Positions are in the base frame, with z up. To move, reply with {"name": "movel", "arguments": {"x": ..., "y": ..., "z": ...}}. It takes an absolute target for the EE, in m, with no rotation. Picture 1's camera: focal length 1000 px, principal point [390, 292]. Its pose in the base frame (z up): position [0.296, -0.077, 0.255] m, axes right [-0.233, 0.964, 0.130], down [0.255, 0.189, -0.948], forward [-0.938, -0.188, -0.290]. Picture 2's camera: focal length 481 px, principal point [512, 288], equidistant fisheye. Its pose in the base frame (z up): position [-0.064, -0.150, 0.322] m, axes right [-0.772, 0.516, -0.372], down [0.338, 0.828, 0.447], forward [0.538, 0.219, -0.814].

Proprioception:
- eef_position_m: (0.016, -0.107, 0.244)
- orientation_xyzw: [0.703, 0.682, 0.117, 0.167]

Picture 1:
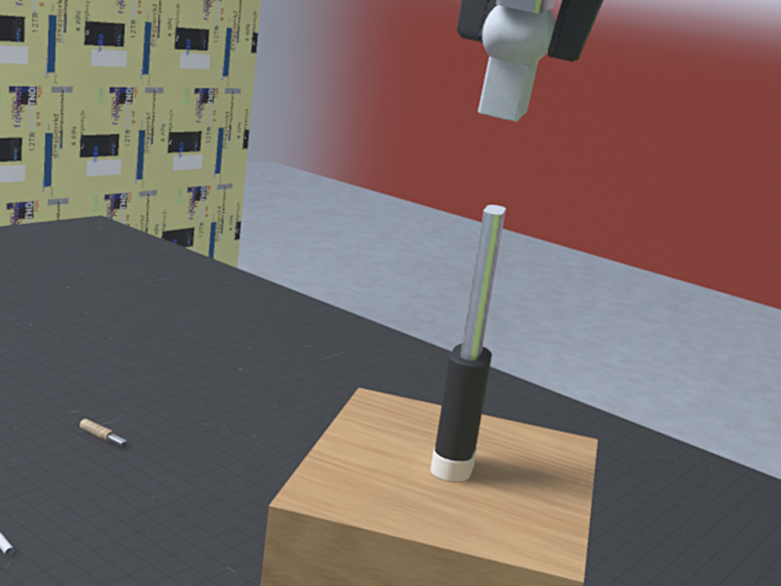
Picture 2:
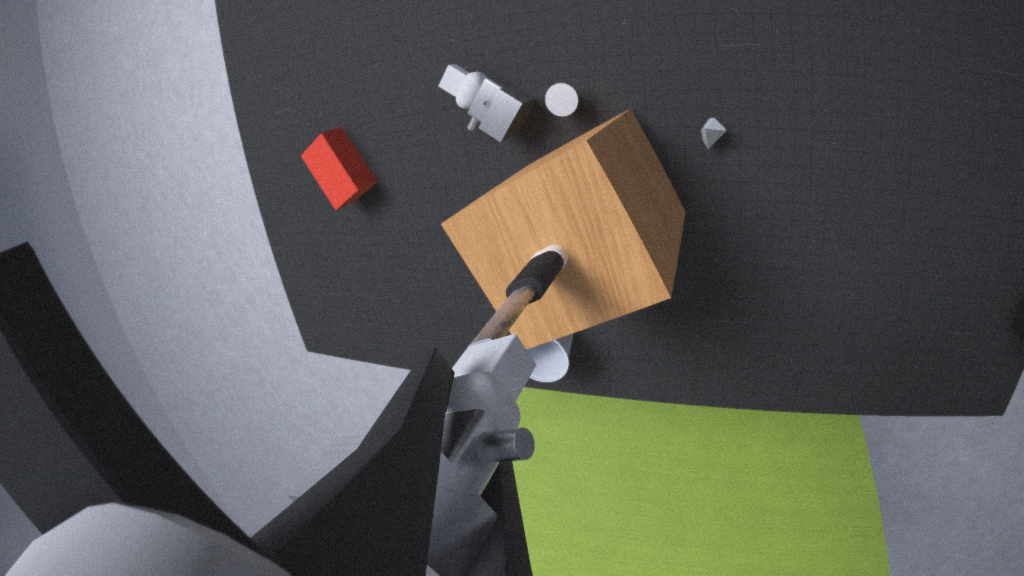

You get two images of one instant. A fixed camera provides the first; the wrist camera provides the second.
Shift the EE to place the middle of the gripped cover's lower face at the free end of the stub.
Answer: {"name": "movel", "arguments": {"x": 0.040, "y": -0.102, "z": 0.221}}
